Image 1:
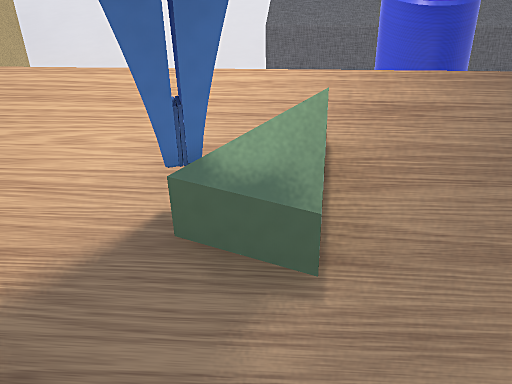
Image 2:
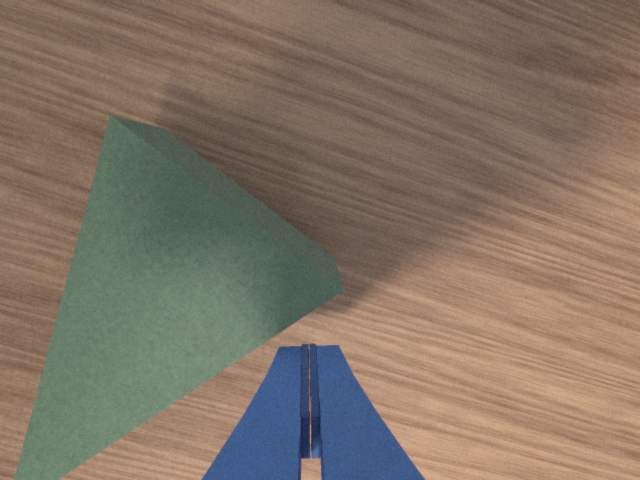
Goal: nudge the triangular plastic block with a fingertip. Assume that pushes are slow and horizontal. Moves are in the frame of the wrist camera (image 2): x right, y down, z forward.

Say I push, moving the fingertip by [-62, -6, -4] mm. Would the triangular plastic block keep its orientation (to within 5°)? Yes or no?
No
